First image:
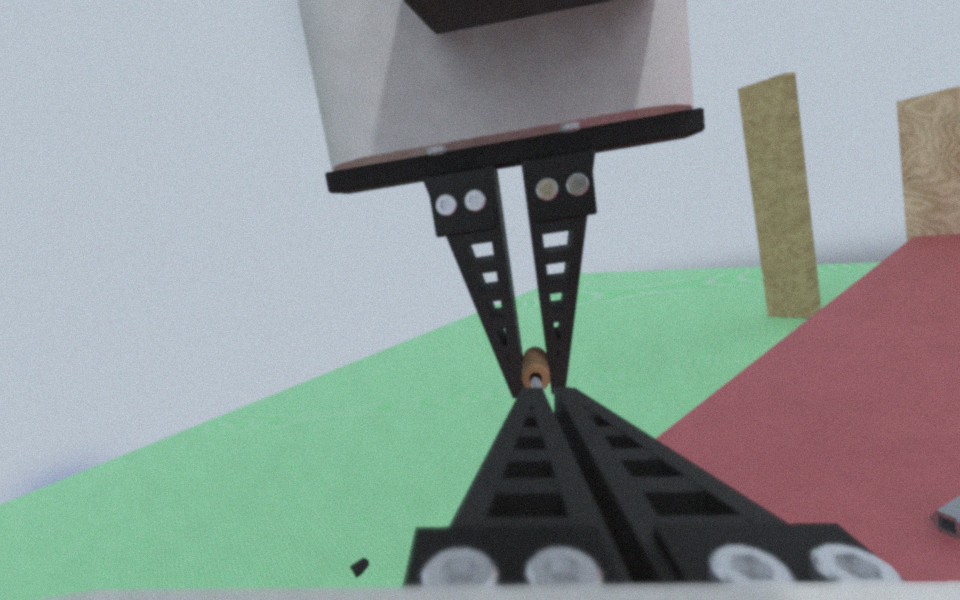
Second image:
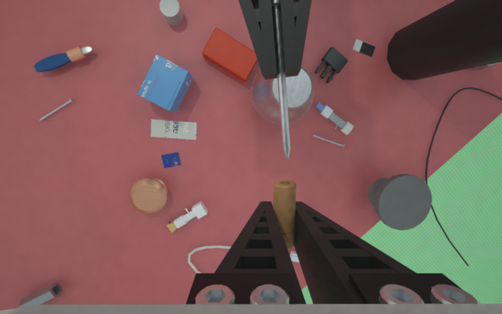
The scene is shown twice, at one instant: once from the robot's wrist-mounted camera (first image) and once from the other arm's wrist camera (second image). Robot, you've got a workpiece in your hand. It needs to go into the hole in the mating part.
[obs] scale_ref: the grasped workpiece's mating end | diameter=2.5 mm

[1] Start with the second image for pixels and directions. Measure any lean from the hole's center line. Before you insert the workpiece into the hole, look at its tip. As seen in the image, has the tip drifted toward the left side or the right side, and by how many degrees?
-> The right side, 5.9 degrees
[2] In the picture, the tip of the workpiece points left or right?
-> right
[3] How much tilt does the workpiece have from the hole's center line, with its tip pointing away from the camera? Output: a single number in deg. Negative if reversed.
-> -1.1
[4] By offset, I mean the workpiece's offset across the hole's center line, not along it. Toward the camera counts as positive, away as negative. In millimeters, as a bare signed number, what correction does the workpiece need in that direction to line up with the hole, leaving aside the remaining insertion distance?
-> -2.9
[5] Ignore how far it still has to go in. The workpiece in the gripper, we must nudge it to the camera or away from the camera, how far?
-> Away from the camera, 2.9 mm.
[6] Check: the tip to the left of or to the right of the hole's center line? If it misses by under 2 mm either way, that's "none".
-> none
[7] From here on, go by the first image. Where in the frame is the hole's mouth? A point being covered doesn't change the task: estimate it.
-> [535, 378]
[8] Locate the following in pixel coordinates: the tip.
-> [533, 377]
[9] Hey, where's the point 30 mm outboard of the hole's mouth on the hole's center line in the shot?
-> [537, 418]
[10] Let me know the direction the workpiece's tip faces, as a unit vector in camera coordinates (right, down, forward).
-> [0.00, -0.14, 0.99]
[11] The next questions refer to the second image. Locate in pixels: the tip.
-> [287, 160]
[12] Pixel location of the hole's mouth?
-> [284, 182]
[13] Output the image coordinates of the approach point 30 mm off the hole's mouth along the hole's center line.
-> [287, 93]
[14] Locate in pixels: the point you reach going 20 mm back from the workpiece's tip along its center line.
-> [282, 97]
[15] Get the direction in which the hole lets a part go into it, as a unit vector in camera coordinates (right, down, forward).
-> [0.00, 0.97, 0.23]
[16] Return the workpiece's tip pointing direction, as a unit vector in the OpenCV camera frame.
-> [0.10, 0.98, 0.19]
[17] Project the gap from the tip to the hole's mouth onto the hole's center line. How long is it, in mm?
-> 8.9 mm
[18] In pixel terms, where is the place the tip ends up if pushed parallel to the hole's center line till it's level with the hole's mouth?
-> [286, 185]
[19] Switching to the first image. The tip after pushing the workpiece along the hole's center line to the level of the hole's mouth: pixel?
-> [533, 368]
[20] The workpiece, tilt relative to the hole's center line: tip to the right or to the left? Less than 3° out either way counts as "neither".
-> Left
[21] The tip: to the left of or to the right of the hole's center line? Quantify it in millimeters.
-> 0.5 mm left
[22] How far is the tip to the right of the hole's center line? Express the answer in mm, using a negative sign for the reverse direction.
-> -0.5
